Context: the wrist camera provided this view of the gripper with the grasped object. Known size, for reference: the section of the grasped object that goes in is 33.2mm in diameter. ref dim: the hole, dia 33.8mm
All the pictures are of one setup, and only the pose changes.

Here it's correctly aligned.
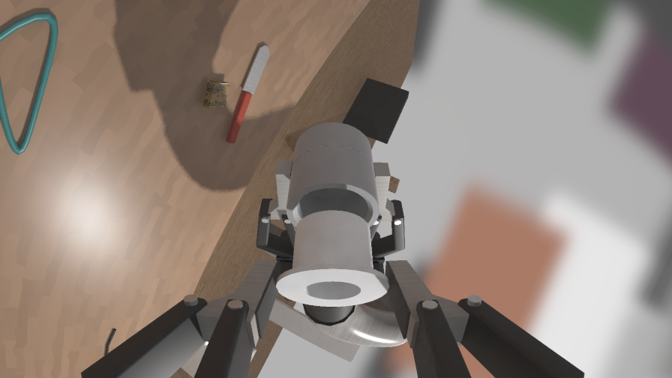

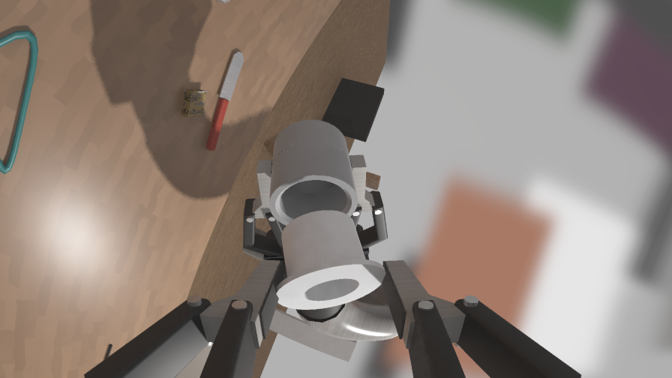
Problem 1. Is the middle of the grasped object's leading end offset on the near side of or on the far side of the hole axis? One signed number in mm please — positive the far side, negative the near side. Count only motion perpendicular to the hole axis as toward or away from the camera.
-2.1
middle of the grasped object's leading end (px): (318, 233)
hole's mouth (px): (313, 206)
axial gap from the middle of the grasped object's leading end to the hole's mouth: 17.1 mm

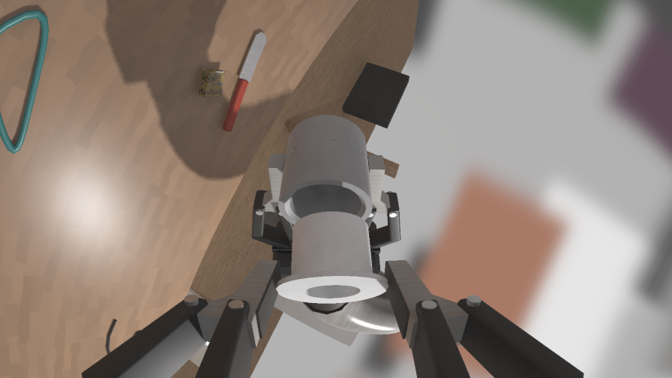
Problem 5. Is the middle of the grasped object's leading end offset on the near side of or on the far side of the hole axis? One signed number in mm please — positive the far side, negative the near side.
0.0
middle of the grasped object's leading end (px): (330, 230)
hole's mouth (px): (325, 209)
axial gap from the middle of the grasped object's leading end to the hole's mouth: 11.1 mm

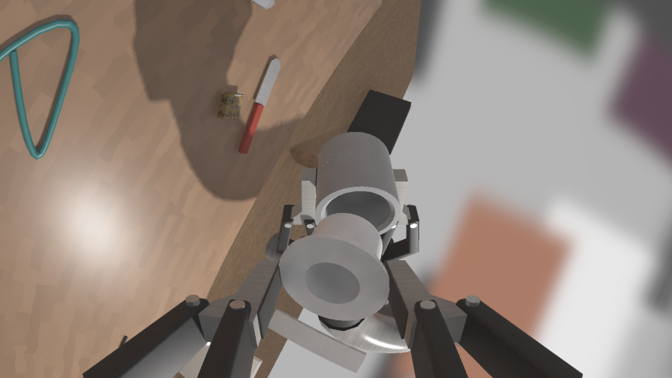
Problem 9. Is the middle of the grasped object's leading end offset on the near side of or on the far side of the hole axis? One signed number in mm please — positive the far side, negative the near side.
-0.6
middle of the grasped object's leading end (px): (347, 243)
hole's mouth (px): (358, 216)
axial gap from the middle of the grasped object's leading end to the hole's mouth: 16.2 mm

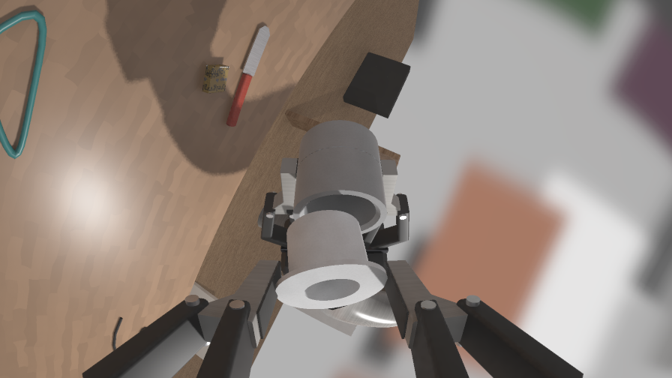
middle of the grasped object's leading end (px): (323, 233)
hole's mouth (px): (340, 217)
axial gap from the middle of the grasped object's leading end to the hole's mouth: 8.4 mm

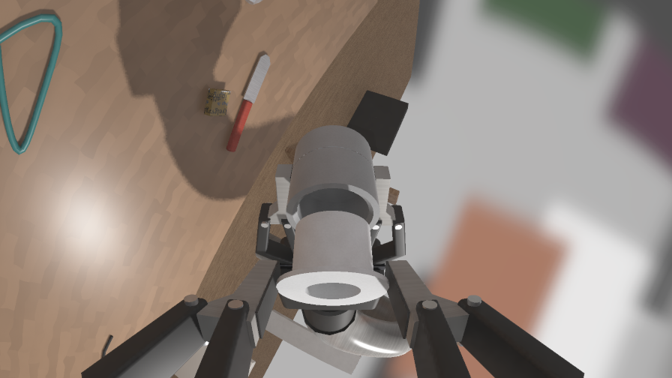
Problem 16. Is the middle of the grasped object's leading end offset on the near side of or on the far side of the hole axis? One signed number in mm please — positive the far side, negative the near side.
0.2
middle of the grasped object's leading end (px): (332, 231)
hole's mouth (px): (333, 216)
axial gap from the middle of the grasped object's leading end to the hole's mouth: 8.6 mm

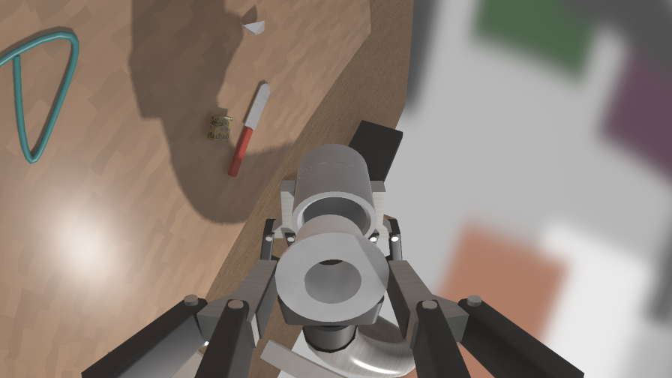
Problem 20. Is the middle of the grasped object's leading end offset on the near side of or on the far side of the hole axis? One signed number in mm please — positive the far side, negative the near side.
0.0
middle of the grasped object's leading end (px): (329, 246)
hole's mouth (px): (334, 224)
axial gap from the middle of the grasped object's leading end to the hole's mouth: 14.2 mm
